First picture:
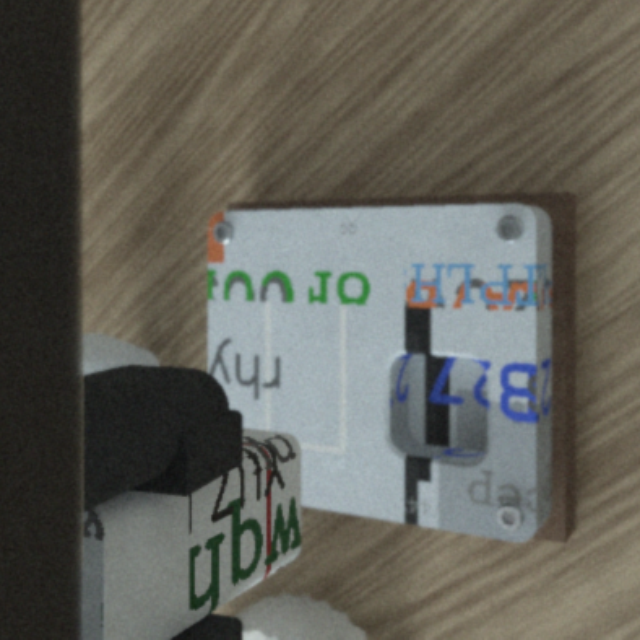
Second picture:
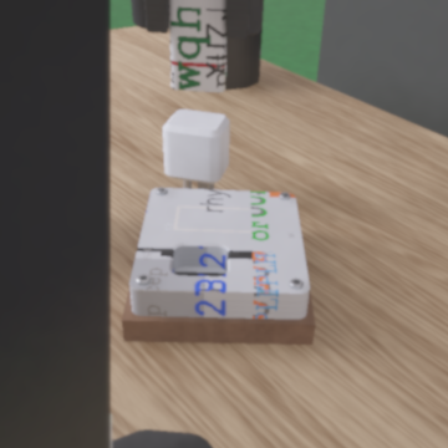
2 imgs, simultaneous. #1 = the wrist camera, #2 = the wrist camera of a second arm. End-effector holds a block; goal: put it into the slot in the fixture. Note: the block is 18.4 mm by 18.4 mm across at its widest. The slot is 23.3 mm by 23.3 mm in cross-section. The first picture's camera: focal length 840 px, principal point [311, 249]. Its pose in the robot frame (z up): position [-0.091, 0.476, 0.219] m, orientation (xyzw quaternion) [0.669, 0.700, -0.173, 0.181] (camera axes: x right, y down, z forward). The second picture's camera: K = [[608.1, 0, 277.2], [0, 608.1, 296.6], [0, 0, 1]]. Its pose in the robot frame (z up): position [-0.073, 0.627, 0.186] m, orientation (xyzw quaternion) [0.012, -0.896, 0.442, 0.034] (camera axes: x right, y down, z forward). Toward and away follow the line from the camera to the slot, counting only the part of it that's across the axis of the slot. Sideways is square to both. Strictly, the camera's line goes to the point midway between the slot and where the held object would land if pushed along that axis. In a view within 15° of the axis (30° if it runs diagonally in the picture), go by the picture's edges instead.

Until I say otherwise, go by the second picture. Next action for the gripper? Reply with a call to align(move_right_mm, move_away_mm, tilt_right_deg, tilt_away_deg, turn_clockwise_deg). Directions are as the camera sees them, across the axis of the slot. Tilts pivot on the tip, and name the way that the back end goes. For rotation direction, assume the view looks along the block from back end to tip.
align(0.0, -1.7, 0, 0, 0)
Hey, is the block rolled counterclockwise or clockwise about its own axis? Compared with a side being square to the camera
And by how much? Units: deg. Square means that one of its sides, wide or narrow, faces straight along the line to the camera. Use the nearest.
Clockwise, 3°
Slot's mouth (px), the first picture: [435, 407]
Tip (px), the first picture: [248, 489]
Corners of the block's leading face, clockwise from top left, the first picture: [198, 421], [301, 434], [301, 562], [198, 541]
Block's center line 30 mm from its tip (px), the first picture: [108, 553]
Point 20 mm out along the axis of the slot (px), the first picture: [401, 423]
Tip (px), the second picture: [199, 82]
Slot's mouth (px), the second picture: [200, 259]
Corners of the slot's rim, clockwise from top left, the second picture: [174, 243], [227, 245], [227, 275], [170, 274]
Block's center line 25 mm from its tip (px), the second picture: [198, 6]
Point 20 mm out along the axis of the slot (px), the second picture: [200, 218]
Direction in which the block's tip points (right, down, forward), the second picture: [-0.07, 0.79, 0.61]
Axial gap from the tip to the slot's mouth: 74.5 mm
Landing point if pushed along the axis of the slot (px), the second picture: [200, 256]
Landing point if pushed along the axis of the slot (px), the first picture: [428, 407]
